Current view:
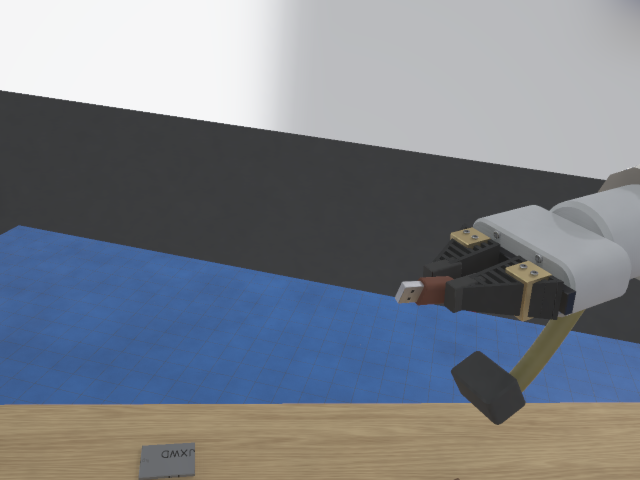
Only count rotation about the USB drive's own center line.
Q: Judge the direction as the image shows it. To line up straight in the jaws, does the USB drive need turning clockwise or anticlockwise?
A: anticlockwise

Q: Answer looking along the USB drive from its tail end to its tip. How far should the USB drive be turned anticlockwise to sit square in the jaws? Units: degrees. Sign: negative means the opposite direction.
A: -15

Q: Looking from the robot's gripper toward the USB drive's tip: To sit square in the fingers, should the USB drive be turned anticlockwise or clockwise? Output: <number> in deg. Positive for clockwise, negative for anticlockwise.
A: 15
